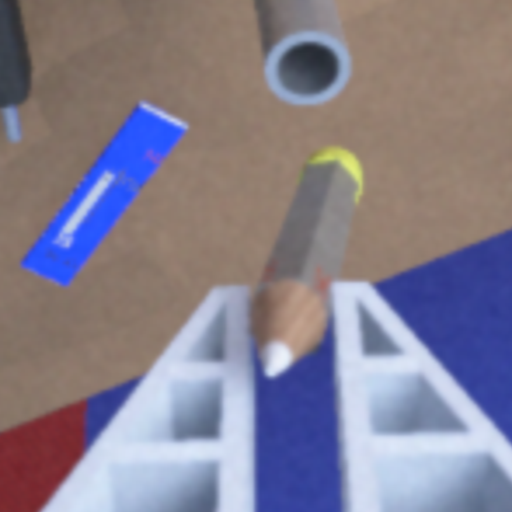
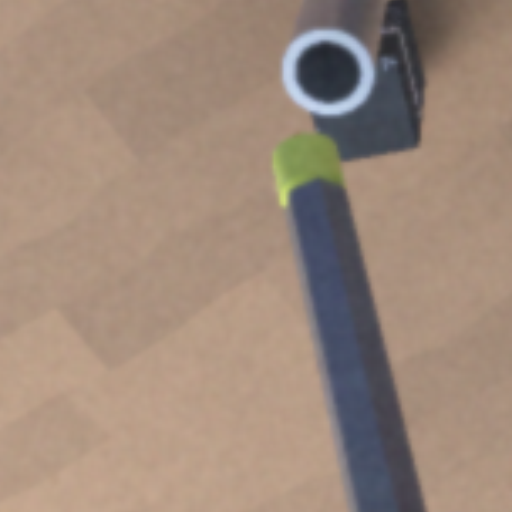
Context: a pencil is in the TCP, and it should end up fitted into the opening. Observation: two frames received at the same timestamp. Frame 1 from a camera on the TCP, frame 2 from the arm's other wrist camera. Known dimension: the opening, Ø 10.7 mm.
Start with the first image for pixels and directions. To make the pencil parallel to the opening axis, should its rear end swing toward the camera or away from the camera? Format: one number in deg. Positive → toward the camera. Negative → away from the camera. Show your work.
Leading end at (332, 176)
50 mm back along its center line: (306, 258)
If it were straight, that would be at (383, 417)
The difference has a component of 139.8 px toward the camera
At about 6.35 px/mm, that's 139.8 / 6.35 = 22.0 mm
Its rear end leans asin(22.0 / 50) = 26° that way, so its leading end points away from the camera
Answer: -26
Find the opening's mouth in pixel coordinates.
(308, 69)
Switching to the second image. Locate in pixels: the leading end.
(303, 150)
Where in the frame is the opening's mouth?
(327, 72)
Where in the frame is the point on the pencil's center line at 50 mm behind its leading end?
(374, 457)
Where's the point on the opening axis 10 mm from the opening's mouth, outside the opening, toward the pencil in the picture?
(321, 98)
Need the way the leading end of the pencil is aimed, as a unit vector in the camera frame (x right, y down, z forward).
[-0.20, -0.78, 0.60]
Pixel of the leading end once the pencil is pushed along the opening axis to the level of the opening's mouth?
(324, 68)
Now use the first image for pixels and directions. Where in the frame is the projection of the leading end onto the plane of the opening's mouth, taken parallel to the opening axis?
(310, 72)
